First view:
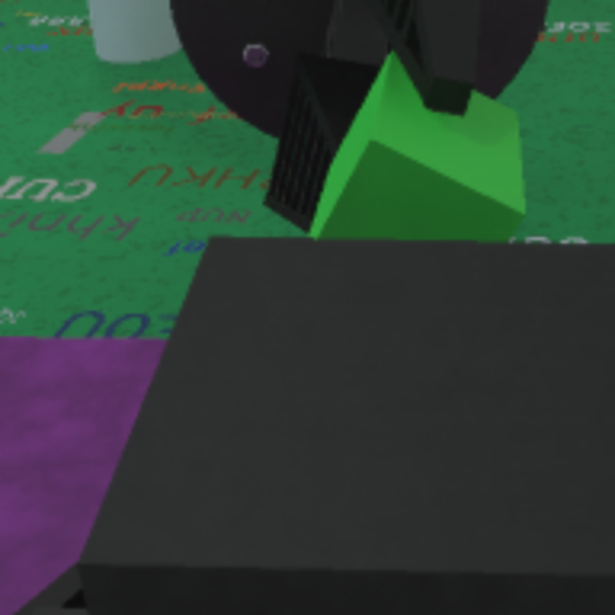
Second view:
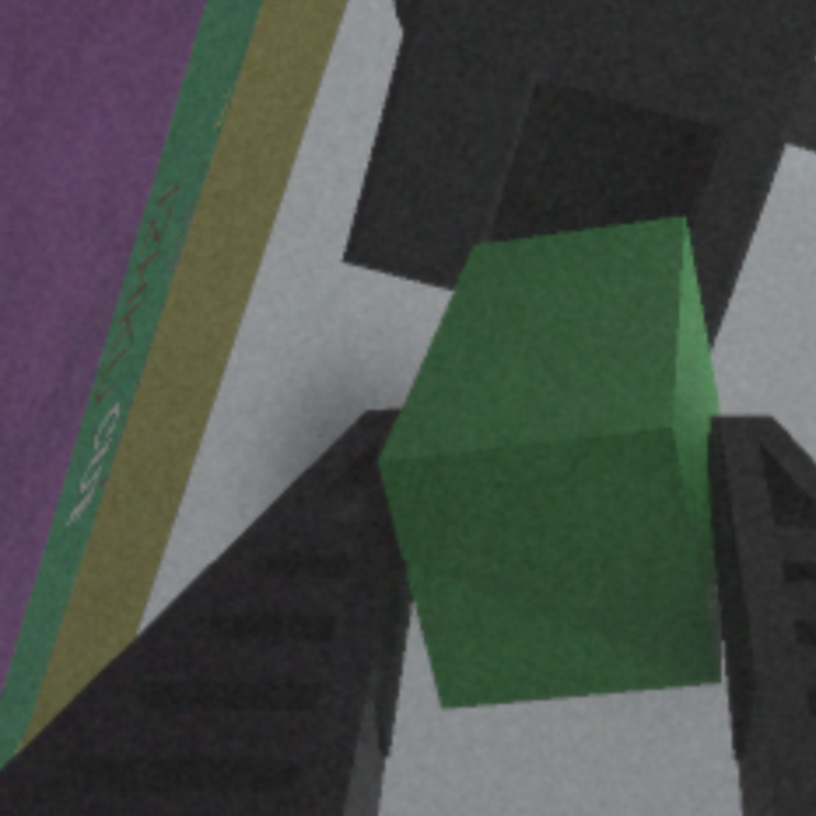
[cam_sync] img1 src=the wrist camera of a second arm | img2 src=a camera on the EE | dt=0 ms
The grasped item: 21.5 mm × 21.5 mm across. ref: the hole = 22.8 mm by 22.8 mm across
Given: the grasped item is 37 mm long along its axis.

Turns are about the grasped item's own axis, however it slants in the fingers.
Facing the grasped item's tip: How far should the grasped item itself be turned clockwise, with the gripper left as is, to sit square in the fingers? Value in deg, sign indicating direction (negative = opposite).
-12.2
